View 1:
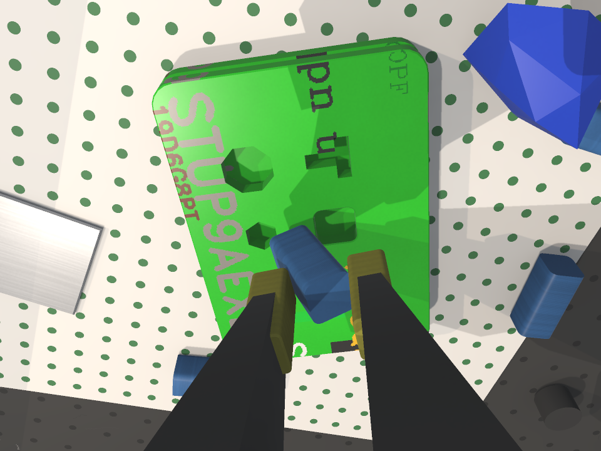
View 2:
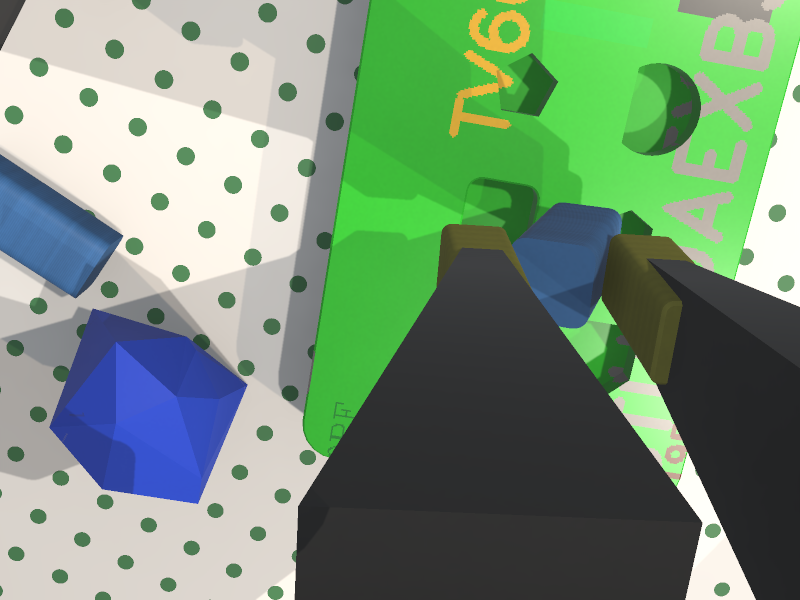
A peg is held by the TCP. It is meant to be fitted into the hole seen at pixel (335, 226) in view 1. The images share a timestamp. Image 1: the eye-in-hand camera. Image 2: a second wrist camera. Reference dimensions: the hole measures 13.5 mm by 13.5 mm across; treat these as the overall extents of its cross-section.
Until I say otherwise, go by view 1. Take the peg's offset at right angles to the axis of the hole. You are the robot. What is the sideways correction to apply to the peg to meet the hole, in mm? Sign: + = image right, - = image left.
+14.5 mm
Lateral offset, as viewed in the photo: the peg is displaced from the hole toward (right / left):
Left
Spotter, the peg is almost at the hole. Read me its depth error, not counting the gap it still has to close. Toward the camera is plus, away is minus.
-0.7 mm
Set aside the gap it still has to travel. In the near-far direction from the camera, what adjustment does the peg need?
Move it nearer the camera.
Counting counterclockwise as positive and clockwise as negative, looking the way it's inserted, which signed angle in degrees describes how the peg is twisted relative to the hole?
6°
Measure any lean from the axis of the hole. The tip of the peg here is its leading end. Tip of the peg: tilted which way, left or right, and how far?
20° to the left
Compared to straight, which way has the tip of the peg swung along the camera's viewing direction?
Away from the camera
